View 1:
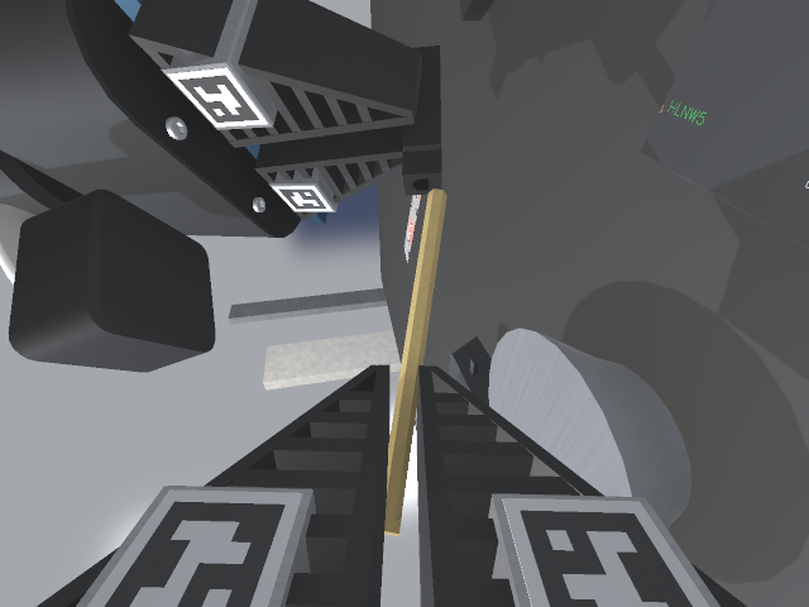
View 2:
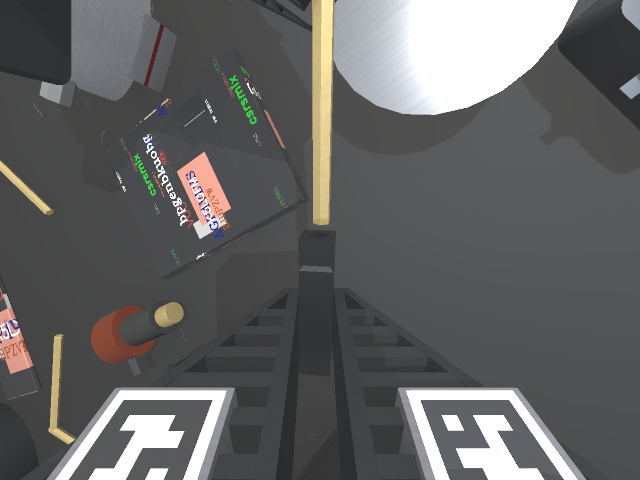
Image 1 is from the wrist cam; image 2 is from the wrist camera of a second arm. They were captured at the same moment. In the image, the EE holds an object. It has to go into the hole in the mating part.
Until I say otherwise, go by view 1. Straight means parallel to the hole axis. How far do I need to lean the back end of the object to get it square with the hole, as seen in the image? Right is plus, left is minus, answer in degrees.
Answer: 8°
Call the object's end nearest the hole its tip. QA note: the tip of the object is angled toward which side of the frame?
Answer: Right
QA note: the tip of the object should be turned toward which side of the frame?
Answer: Left
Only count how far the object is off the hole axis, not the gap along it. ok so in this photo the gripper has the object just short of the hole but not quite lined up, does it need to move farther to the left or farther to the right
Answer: farther to the left
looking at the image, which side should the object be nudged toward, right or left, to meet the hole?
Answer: left
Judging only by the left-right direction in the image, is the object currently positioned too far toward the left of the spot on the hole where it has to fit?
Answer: No
